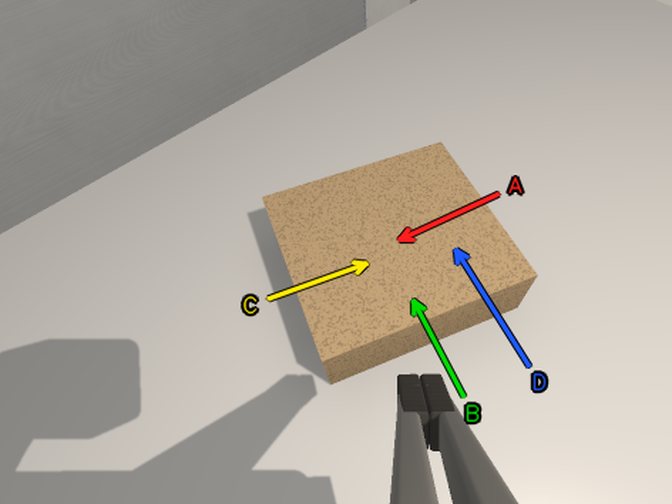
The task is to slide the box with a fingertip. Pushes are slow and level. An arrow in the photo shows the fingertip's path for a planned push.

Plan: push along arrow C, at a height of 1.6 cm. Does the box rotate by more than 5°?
No.

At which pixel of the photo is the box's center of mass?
(390, 252)

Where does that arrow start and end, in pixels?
From (269, 298) to (366, 263)
